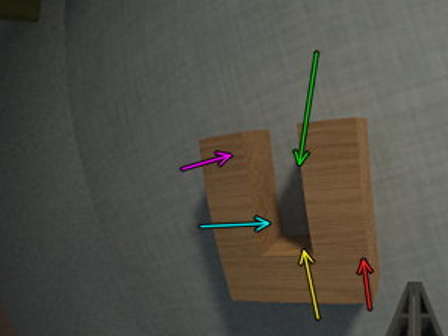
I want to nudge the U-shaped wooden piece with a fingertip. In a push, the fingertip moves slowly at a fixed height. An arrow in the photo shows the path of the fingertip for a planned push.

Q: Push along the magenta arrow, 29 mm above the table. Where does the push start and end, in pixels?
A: From (182, 169) to (229, 155)

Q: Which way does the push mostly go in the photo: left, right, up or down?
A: right

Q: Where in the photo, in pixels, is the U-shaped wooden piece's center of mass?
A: (293, 220)

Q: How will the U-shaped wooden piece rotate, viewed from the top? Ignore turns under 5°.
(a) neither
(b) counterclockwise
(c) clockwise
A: c
